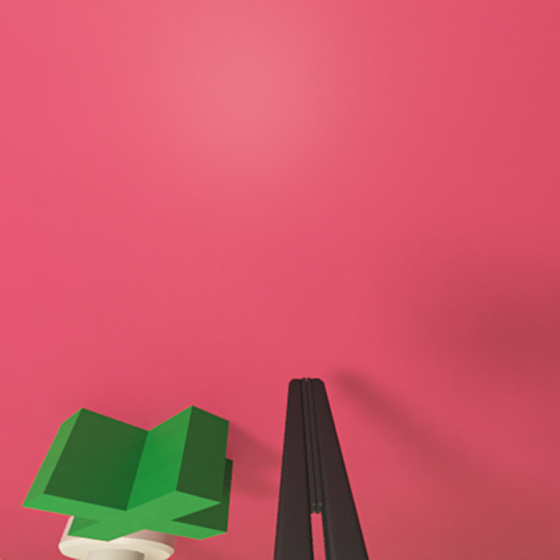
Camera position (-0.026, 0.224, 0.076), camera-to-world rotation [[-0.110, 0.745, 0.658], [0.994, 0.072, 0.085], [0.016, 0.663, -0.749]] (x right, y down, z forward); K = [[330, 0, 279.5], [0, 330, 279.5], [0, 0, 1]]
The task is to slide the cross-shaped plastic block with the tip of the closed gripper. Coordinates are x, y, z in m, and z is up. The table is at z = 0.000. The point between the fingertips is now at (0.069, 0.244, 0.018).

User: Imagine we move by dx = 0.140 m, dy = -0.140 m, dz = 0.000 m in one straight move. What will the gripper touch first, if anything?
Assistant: The cross-shaped plastic block

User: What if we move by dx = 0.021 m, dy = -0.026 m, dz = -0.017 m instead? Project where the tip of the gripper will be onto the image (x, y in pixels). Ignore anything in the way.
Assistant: (229, 371)

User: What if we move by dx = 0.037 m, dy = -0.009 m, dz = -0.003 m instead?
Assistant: (268, 424)

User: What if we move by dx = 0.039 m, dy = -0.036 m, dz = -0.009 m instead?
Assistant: (203, 411)
